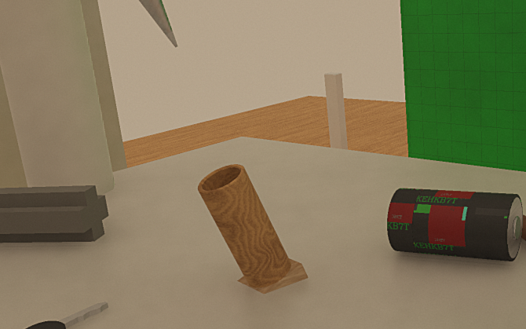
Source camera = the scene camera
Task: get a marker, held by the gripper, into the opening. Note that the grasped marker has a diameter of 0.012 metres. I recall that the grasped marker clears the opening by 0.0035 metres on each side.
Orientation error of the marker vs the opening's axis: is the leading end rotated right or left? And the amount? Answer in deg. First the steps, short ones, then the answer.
Leading end at (176, 46)
10 mm back along its center line: (164, 25)
If it were straight, that would be at (165, 25)
The difference has a component of 0.9 px left
At about 2.39 px/mm, that's 0.9 / 2.39 = 0.4 mm
Its tail end leans asin(0.4 / 10) = 2° that way, so its leading end points right
So: right, 2 degrees
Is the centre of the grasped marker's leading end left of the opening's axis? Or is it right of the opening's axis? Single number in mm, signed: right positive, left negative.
8.6
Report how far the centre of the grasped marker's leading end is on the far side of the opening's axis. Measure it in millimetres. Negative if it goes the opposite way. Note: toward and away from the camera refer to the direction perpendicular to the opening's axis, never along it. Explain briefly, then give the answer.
Leading end at (176, 46), opening at (220, 177)
Gap along the axis ≈ 59.8 mm
Pushed straight in, it lands at (234, 164)
Its miss has a component of 5.9 px farther from the camera
Scale that way ≈ 0.84 px/mm
Offset = 5.9 / 0.84 = 7.0 mm
So: 7.0
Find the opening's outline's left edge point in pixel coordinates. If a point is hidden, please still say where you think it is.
(201, 187)
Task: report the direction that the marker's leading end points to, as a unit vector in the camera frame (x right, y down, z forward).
[0.38, 0.78, 0.50]
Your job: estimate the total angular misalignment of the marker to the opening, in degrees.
2 degrees
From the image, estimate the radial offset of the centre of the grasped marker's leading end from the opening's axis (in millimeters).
11.2 mm
